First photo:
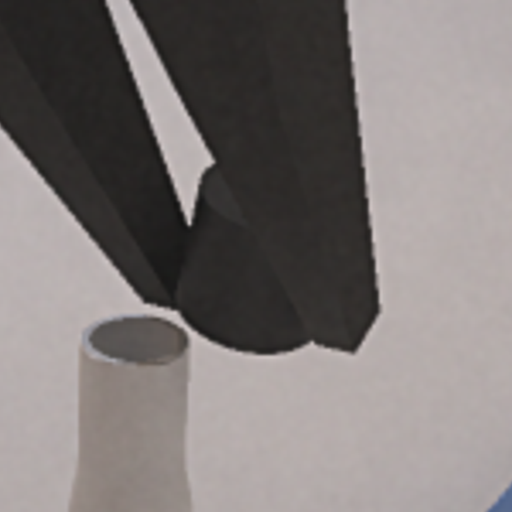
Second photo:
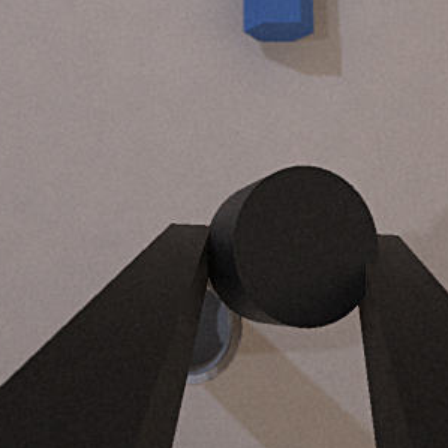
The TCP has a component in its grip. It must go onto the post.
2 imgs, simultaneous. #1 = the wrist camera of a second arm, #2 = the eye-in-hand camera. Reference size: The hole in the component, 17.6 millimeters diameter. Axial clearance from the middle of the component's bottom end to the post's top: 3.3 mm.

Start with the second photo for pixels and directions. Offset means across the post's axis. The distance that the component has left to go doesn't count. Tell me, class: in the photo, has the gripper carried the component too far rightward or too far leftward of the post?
It has carried it too far rightward.
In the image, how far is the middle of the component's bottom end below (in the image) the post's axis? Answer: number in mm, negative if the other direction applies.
-11.8
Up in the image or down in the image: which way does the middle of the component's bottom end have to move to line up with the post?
Down
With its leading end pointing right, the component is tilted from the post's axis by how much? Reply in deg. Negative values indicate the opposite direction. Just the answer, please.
-10.0
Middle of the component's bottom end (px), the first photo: (247, 312)
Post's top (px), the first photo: (134, 339)
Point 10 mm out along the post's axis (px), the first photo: (136, 278)
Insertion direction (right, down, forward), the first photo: [-0.04, 0.89, 0.45]
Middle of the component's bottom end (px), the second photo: (269, 250)
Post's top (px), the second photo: (192, 328)
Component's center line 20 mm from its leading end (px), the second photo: (306, 244)
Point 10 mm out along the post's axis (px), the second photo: (193, 330)
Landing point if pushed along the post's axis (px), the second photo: (267, 251)
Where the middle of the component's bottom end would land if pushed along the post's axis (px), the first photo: (246, 331)
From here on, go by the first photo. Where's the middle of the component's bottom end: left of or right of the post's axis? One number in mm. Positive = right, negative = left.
16.5
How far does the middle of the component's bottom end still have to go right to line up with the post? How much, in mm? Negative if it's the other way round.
-16.5
